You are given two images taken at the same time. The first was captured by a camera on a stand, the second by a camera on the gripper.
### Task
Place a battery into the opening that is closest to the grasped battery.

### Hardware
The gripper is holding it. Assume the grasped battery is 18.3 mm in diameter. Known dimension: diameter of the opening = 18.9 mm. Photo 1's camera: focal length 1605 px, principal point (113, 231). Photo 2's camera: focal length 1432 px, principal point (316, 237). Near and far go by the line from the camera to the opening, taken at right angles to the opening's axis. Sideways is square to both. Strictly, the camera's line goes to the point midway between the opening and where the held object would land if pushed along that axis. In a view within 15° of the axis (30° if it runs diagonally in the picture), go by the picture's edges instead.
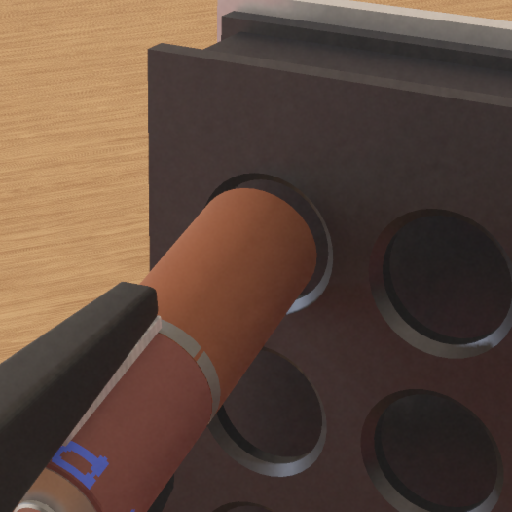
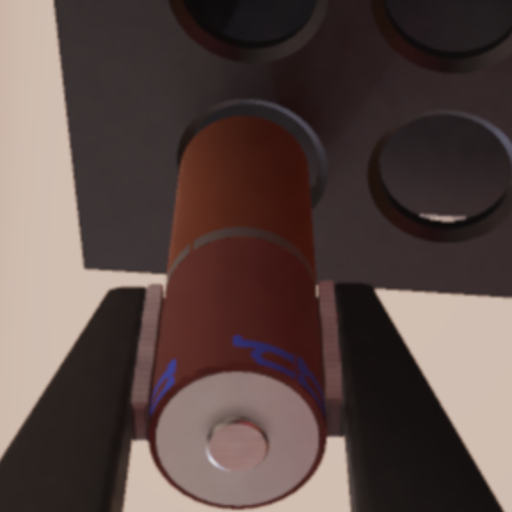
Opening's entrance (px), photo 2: (252, 166)
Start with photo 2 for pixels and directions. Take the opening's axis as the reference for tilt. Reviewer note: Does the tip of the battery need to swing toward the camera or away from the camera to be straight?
The tip needs to swing 9° toward the camera.
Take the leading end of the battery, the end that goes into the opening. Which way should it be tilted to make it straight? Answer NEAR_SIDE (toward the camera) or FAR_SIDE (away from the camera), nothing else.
NEAR_SIDE
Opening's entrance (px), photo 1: (265, 244)
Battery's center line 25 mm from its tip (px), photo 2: (242, 256)
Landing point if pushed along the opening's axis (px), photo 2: (246, 168)
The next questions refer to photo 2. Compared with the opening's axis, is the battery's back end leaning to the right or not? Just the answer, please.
Yes
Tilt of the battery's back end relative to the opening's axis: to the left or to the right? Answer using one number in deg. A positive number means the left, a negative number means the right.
-7
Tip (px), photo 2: (244, 174)
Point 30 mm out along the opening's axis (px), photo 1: (155, 320)
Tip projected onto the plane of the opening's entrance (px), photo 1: (263, 239)
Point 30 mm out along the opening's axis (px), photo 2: (213, 287)
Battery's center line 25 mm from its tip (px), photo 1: (186, 334)
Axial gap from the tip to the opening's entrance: 1.7 mm
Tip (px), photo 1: (258, 243)
